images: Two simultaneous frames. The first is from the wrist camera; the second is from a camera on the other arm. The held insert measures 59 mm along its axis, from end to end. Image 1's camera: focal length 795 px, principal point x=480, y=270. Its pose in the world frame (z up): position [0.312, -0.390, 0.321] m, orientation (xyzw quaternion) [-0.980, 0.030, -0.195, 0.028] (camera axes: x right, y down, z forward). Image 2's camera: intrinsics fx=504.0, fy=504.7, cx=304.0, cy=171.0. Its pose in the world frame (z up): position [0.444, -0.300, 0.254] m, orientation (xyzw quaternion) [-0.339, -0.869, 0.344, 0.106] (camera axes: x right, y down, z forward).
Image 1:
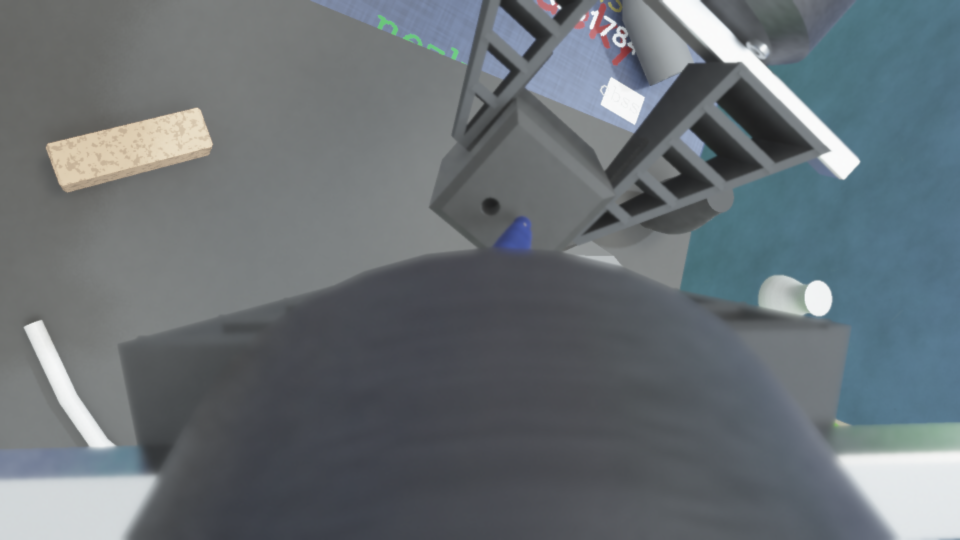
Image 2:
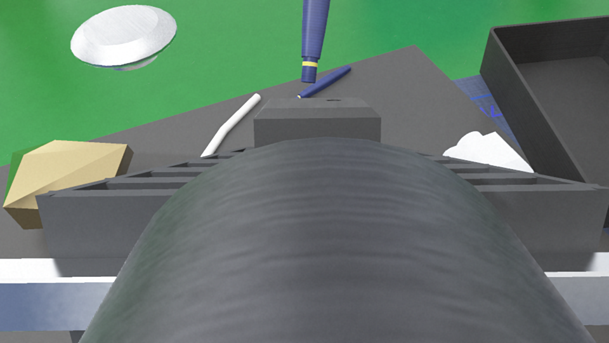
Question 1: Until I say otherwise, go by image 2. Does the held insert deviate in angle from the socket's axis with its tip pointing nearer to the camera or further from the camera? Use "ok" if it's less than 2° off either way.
nearer
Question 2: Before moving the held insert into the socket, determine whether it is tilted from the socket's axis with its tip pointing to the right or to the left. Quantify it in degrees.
7° left
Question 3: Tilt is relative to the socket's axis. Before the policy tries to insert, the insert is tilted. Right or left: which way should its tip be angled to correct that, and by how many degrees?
Right, 7 degrees
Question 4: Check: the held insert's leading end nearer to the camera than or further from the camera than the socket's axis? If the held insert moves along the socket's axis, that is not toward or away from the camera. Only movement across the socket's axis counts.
nearer
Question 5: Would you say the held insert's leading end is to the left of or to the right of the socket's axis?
left
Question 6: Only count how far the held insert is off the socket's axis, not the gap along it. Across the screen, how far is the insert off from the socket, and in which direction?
6 mm to the left
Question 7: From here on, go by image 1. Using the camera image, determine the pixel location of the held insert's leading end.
x=522, y=224
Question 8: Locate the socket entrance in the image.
x=490, y=206
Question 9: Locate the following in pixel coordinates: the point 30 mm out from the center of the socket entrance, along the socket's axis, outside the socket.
x=488, y=259
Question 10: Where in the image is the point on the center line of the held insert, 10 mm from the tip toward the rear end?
x=514, y=241
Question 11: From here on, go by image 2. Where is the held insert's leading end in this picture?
x=308, y=82
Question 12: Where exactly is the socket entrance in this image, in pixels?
x=333, y=100
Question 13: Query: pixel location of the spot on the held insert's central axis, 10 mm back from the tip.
x=312, y=40
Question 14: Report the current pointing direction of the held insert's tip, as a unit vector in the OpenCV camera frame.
[-0.10, 0.99, 0.10]
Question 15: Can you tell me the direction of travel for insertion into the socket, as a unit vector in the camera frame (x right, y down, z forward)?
[0.01, 0.97, 0.23]
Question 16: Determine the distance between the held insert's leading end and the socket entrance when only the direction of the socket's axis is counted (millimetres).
5
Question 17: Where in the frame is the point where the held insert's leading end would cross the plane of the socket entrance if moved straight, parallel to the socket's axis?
x=308, y=101
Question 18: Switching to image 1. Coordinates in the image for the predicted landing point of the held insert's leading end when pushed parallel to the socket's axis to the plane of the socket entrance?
x=521, y=217
